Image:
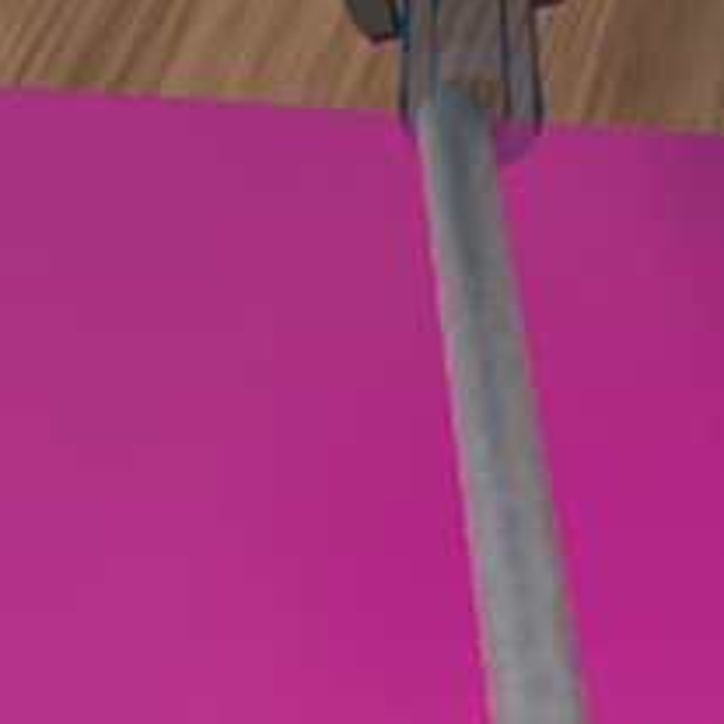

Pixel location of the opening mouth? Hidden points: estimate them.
(471, 110)
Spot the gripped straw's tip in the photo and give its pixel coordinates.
(451, 120)
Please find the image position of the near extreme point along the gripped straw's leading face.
(450, 86)
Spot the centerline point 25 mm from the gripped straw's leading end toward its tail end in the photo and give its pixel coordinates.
(477, 293)
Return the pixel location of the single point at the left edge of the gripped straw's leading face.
(416, 121)
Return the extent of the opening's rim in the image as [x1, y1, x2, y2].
[432, 75, 510, 145]
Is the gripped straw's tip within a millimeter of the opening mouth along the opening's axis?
yes
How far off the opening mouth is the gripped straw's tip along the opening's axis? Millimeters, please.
0.4 mm
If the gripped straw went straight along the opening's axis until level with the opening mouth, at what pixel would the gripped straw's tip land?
(451, 117)
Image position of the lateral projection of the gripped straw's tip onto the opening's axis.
(471, 113)
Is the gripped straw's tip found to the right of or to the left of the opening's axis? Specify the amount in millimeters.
1.6 mm left
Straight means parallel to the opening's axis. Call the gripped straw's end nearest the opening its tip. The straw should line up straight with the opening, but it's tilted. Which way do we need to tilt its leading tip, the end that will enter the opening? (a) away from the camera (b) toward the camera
b
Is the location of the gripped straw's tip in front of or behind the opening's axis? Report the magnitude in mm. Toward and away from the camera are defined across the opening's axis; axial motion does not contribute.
0.6 mm behind
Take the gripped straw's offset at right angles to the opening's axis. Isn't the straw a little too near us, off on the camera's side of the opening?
No
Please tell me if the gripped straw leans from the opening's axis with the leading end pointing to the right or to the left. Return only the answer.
left
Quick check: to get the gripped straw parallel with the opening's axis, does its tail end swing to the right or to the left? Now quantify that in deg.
4 degrees left
